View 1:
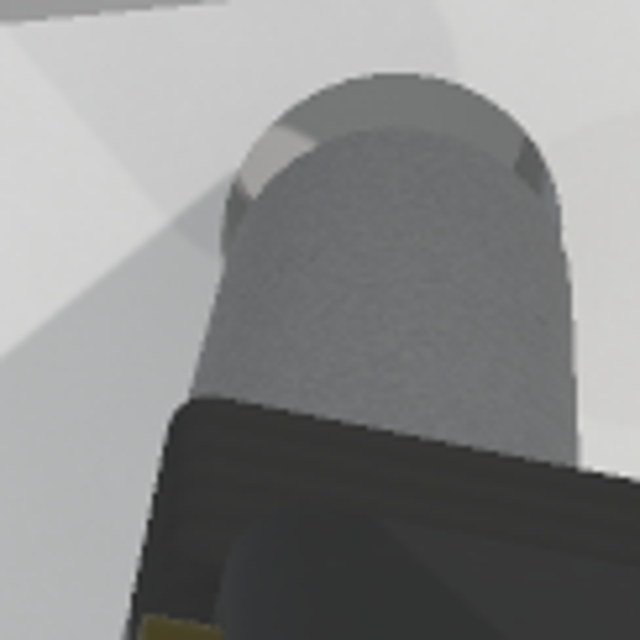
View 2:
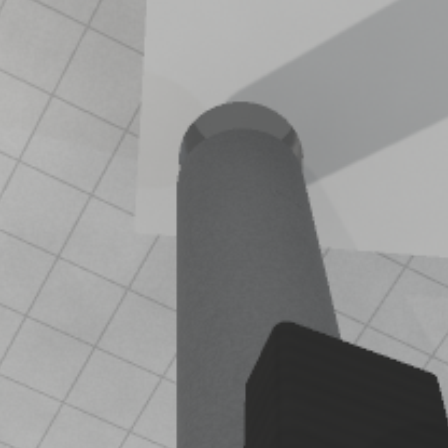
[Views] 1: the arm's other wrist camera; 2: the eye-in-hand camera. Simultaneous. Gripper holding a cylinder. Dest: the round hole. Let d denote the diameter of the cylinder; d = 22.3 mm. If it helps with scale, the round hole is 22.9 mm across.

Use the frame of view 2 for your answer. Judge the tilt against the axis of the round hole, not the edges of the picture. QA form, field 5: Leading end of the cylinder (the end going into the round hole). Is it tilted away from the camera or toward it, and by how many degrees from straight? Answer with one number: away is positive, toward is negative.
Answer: -2°
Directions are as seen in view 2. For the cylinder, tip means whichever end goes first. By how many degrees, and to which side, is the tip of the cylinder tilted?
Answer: 5° to the left
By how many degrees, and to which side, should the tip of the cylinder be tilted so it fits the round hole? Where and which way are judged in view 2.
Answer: 5° to the right
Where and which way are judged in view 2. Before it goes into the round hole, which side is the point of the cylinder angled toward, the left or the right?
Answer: It's angled toward the left.
